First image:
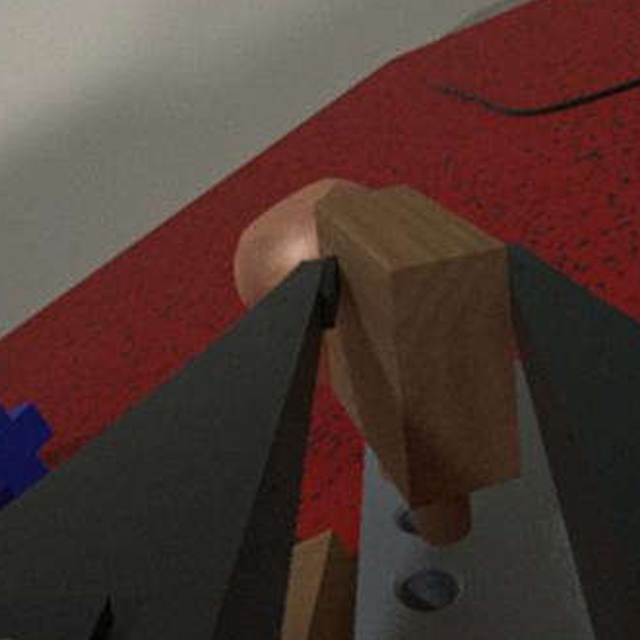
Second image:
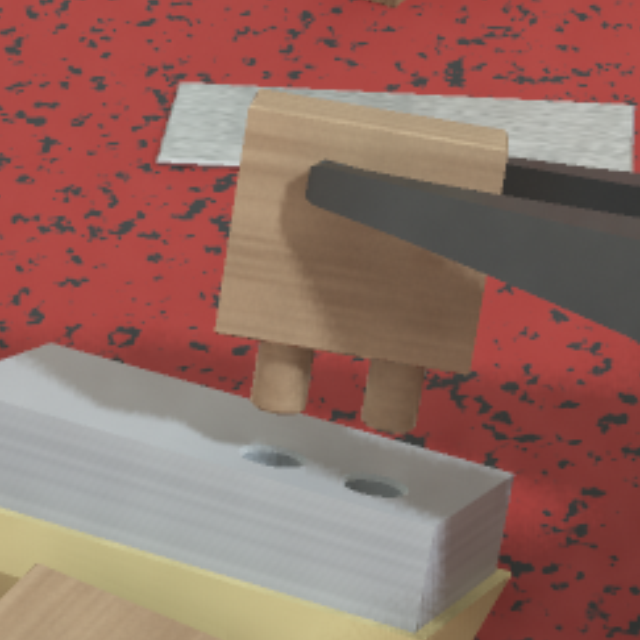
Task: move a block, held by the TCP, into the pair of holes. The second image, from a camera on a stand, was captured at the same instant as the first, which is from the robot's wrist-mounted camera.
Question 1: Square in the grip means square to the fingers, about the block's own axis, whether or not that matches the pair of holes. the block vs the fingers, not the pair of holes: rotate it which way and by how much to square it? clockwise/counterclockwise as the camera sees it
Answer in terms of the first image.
clockwise, 20°
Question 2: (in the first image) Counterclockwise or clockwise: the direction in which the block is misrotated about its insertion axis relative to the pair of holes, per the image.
counterclockwise
